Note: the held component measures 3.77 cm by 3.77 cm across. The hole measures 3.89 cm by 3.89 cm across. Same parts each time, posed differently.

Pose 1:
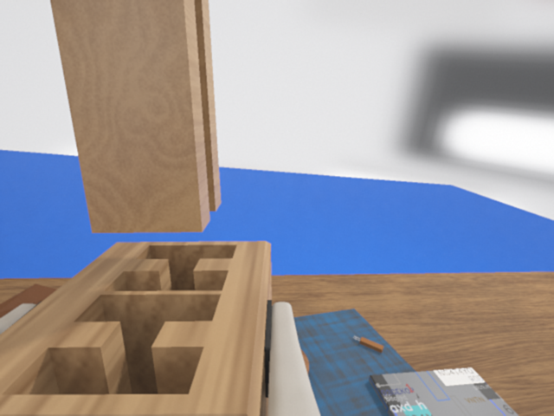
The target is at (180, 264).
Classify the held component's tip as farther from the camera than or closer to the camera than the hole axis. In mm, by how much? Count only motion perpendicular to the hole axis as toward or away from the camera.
10.5 mm farther
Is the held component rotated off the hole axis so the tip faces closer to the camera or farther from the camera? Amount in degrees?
0°
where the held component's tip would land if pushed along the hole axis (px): (169, 255)
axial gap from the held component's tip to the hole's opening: 16.8 mm

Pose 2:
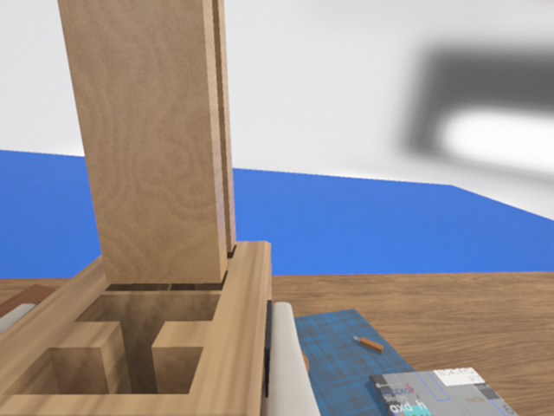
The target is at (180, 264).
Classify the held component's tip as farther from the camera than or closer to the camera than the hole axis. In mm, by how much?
0.3 mm farther
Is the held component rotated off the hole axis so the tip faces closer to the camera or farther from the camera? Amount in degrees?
0°
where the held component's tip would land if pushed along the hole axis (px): (181, 264)
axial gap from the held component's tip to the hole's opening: 2.2 mm

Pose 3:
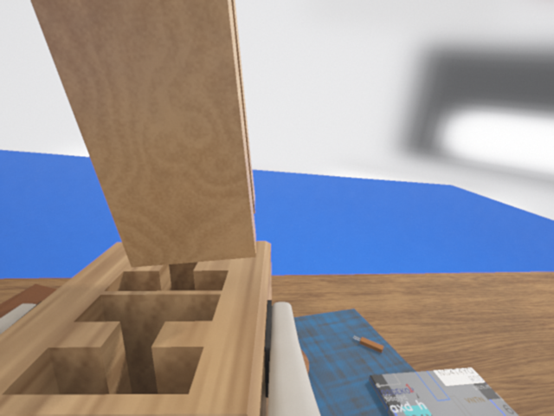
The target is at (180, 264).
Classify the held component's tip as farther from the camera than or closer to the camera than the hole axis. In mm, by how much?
8.5 mm closer
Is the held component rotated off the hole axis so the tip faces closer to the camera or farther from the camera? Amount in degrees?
15° farther
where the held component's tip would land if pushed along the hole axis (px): (205, 271)
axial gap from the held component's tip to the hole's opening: 17.2 mm

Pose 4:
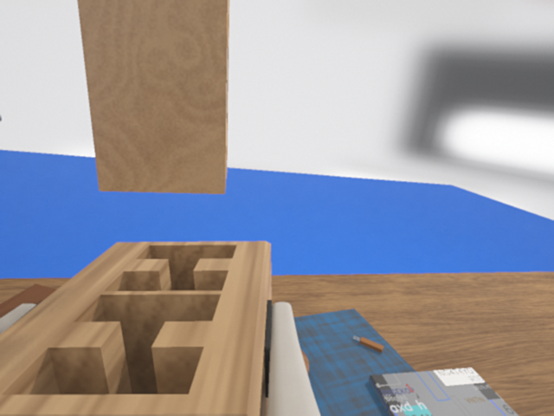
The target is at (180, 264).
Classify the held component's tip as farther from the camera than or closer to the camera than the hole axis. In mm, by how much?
2.6 mm farther
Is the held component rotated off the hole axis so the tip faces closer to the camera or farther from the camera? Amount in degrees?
4° farther
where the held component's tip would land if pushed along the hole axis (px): (182, 261)
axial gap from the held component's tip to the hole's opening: 33.0 mm

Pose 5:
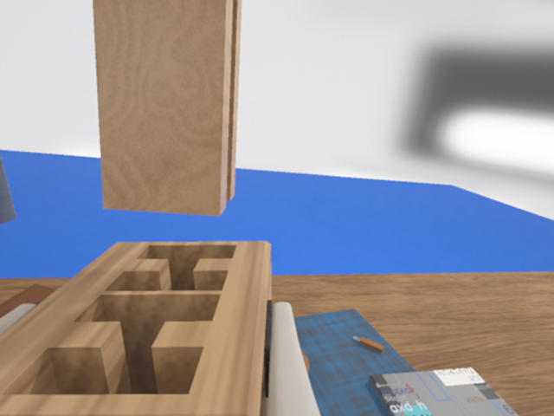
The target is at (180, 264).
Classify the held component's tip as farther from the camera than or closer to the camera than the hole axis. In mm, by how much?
5.2 mm farther
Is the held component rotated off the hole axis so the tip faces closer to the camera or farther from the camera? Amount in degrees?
2° closer
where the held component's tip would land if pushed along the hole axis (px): (184, 258)
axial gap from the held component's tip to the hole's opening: 23.8 mm

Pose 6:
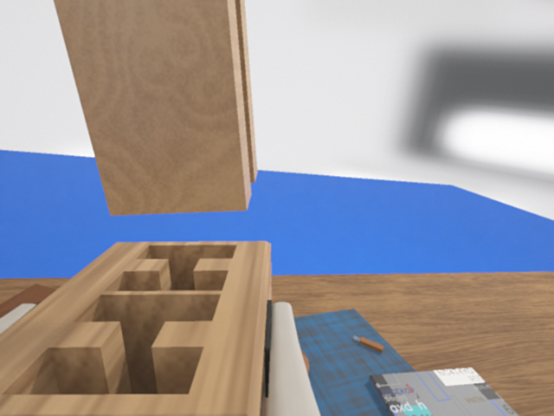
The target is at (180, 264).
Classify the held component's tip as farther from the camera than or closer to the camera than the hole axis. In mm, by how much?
13.4 mm closer
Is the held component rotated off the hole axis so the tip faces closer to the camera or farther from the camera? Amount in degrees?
5° farther
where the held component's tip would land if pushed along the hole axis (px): (202, 277)
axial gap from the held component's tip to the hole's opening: 31.5 mm
